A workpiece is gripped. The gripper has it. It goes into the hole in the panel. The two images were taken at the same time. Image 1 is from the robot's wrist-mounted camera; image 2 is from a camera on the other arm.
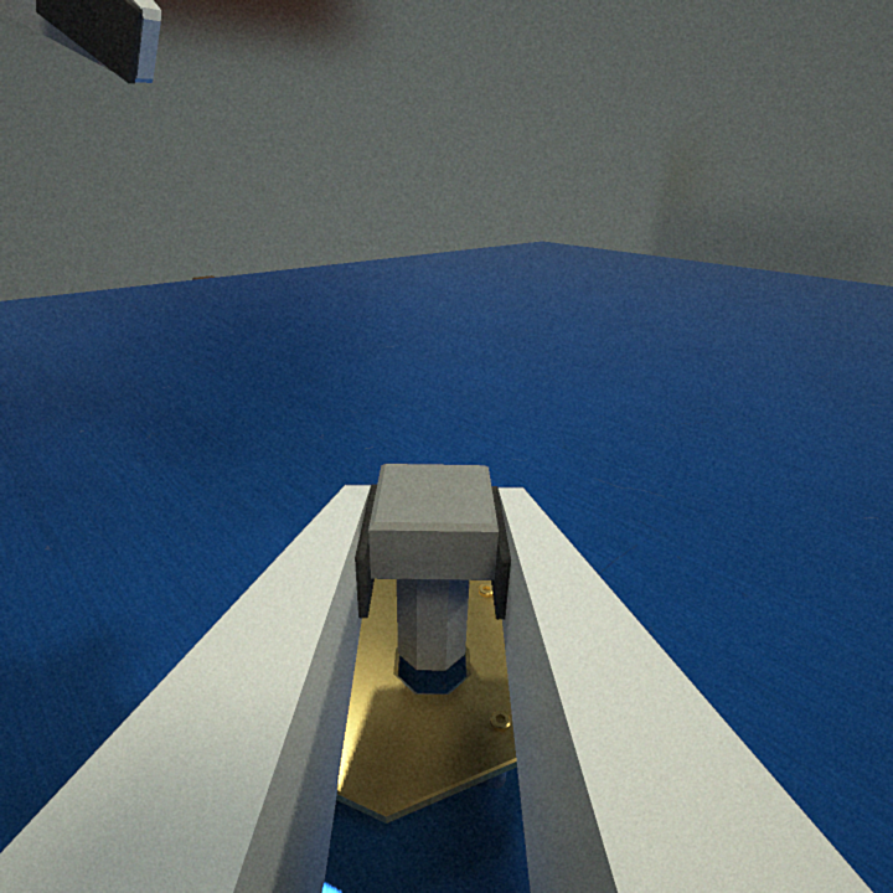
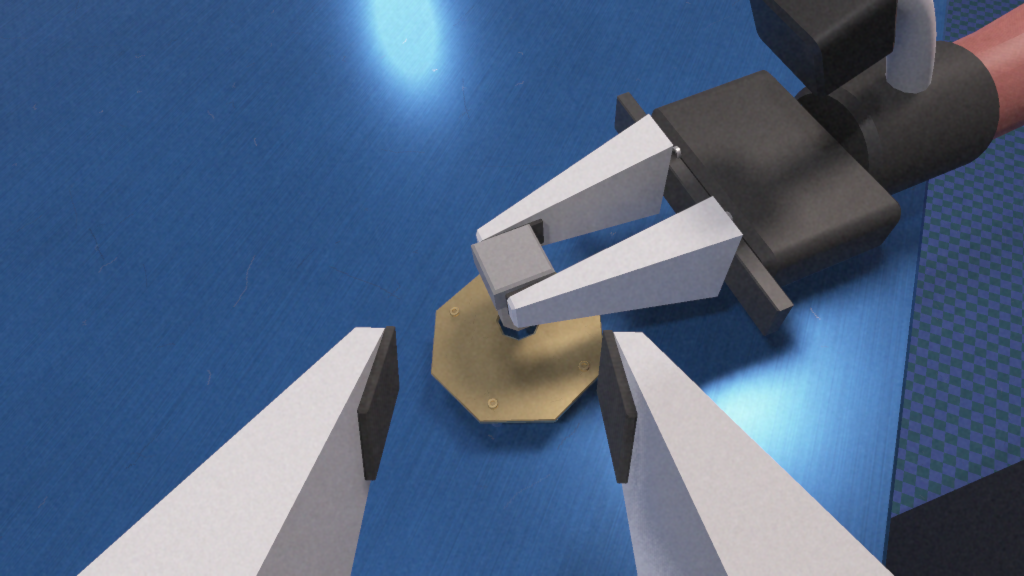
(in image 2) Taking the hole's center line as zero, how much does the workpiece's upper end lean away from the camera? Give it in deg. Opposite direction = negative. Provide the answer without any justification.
0.0
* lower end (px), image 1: (431, 642)
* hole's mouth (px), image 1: (432, 661)
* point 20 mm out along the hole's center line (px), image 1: (433, 594)
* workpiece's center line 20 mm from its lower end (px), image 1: (433, 572)
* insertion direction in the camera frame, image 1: [-0.03, 0.89, 0.46]
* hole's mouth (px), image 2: (518, 319)
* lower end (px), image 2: (518, 313)
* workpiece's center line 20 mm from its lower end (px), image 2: (515, 286)
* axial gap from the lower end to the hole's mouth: 5.9 mm
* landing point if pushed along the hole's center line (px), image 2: (518, 320)
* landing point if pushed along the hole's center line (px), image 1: (431, 661)
